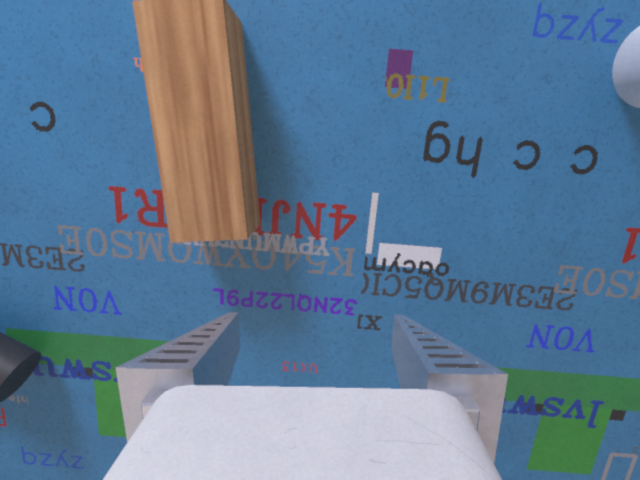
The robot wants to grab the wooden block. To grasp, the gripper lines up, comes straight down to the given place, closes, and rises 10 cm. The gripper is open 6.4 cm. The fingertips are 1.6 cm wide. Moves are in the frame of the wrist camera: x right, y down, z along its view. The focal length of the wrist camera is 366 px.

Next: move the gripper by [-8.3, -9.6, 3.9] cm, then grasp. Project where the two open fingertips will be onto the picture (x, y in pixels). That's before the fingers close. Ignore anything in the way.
[97, 129] and [218, 130]

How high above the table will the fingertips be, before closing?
2.5 cm

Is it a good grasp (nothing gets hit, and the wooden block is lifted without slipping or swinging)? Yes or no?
No
